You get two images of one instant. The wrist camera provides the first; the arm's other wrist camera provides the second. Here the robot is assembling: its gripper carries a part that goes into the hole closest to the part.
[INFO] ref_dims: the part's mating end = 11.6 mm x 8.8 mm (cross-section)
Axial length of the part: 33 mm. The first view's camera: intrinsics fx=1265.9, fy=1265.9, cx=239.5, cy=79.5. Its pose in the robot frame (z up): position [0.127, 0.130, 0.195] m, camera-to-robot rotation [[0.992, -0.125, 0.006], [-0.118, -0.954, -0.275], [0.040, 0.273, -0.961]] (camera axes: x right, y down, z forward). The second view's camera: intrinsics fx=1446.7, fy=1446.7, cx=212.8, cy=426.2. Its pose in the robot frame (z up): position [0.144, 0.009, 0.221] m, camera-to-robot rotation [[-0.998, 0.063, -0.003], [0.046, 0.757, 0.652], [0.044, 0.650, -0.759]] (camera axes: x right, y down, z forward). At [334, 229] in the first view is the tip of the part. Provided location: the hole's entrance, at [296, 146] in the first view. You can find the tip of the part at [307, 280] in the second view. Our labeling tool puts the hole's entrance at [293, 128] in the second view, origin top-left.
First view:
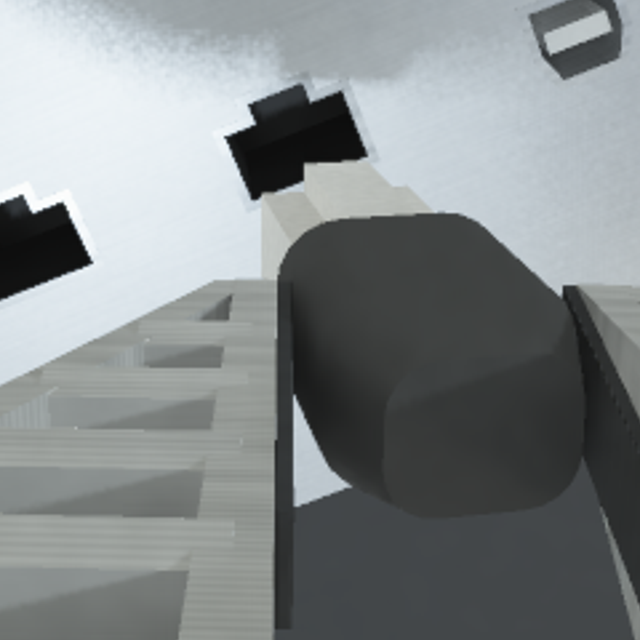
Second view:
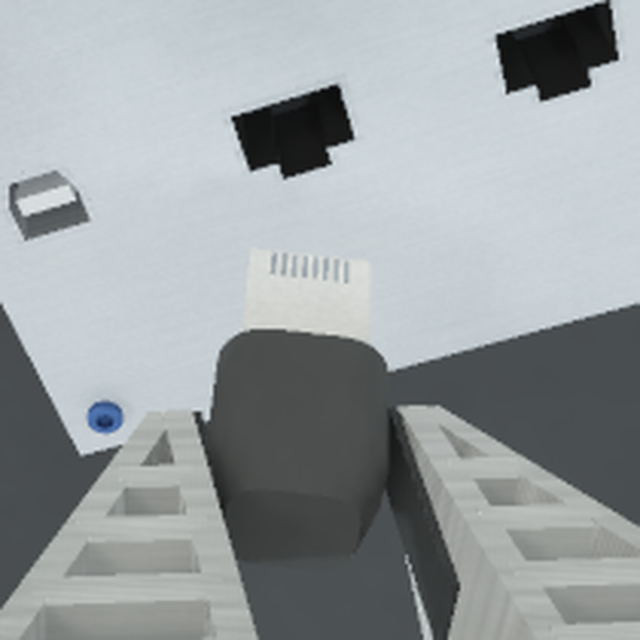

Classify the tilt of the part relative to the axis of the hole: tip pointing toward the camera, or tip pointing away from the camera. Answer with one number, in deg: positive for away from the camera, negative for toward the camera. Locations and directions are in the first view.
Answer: 1.4

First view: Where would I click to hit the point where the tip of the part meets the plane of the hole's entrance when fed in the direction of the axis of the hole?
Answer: [304, 125]

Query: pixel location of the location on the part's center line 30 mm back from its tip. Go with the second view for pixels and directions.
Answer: [292, 502]

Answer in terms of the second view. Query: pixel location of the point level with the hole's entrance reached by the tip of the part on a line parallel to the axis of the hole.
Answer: [285, 145]

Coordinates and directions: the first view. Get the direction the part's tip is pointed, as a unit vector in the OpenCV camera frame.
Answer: [-0.17, -0.21, 0.96]

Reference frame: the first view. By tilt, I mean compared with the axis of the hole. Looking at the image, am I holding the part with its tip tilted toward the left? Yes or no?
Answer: Yes

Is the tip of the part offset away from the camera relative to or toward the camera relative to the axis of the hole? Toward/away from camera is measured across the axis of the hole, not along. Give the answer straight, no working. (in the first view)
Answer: toward

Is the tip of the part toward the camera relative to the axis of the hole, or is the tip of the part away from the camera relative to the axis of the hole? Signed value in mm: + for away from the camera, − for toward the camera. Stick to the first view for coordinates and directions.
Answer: -1.9

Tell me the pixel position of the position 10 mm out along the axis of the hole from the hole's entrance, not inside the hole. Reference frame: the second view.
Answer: [301, 175]

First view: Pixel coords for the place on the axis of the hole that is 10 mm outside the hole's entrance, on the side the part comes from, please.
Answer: [305, 182]

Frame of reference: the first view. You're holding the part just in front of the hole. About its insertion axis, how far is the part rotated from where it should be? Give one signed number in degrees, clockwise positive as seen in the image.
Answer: +22.0°

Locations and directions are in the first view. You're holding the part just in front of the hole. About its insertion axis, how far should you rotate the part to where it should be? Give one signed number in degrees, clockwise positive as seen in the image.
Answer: -22.0°

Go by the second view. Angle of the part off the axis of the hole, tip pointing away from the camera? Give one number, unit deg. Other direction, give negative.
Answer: -1.4

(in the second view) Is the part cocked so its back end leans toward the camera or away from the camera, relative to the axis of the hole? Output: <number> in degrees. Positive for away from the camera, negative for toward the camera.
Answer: 1.4
